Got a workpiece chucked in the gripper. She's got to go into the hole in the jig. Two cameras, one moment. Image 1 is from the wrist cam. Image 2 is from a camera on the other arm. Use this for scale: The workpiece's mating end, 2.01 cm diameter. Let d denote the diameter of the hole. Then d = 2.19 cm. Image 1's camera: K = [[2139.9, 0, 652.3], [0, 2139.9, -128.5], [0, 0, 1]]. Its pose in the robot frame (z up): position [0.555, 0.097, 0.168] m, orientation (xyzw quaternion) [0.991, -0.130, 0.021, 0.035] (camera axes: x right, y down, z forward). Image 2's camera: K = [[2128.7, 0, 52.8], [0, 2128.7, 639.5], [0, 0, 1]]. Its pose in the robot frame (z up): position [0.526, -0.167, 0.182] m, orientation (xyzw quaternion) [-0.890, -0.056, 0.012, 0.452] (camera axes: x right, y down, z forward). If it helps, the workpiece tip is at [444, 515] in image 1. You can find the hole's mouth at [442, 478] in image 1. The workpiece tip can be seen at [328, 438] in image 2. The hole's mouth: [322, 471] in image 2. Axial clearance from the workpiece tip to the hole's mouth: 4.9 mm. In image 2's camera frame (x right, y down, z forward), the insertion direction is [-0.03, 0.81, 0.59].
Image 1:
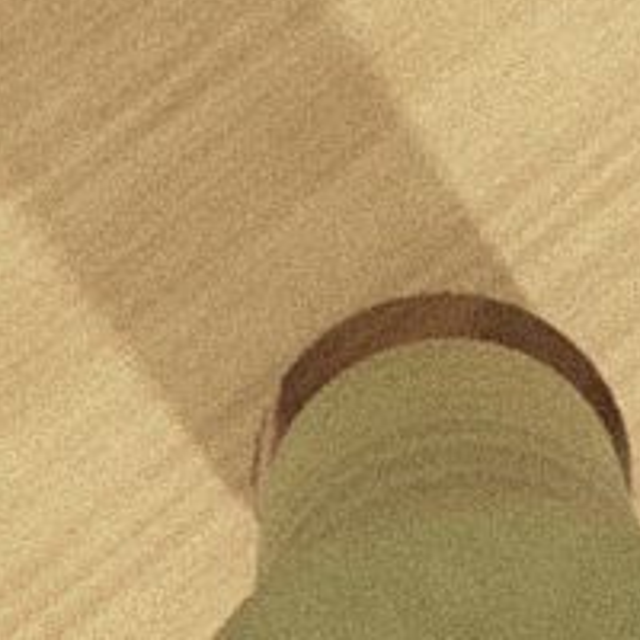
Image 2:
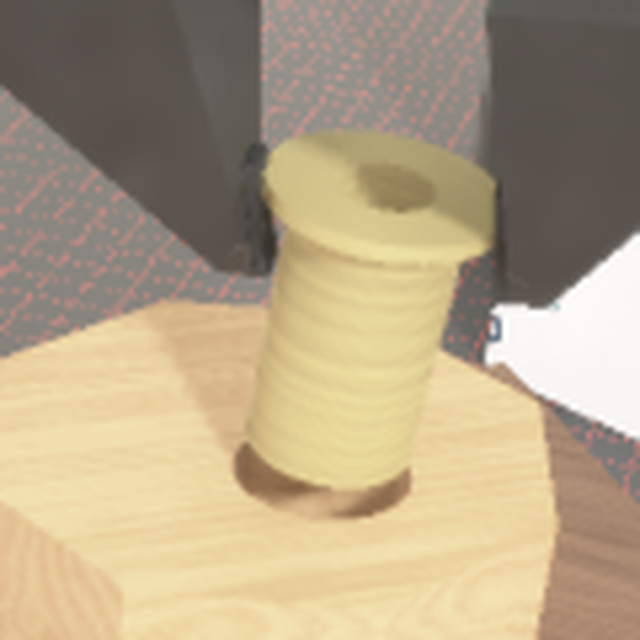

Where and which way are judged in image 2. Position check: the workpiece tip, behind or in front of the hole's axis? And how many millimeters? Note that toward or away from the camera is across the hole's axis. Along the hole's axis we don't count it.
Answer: in front, 0.4 mm
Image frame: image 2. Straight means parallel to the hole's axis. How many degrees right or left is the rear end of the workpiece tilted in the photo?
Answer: 5.0° right.
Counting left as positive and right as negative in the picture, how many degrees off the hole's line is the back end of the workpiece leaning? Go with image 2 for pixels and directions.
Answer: -5.0°
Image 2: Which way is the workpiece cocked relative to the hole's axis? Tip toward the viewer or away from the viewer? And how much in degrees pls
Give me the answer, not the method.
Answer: away, 2.5°
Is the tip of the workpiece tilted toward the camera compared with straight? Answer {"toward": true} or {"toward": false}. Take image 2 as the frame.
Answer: {"toward": false}
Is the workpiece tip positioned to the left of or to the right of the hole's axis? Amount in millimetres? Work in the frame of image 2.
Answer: right, 0.2 mm
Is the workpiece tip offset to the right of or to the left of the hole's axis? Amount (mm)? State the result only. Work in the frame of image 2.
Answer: right, 0.2 mm
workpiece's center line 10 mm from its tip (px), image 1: [454, 591]
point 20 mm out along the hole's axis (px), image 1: [423, 622]
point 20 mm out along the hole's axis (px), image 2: [340, 324]
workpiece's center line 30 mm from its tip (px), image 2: [379, 216]
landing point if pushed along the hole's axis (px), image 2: [323, 473]
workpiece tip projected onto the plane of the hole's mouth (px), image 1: [448, 484]
